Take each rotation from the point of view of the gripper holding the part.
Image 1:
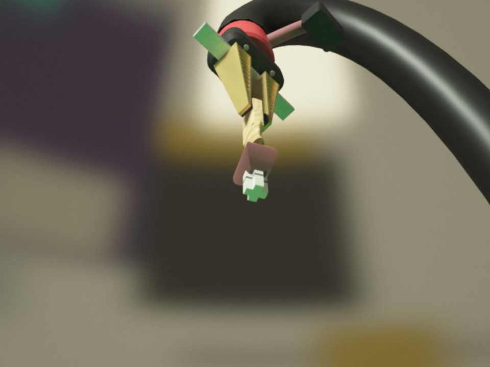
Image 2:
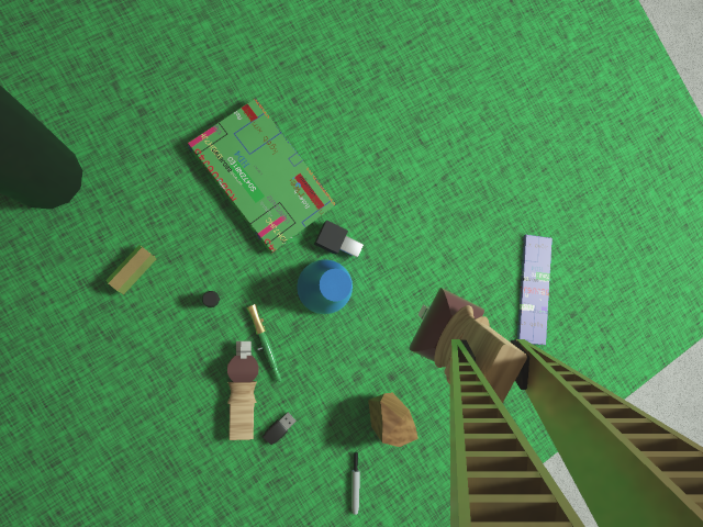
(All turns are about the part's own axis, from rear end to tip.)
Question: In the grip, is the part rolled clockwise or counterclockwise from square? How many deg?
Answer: Clockwise, 27°
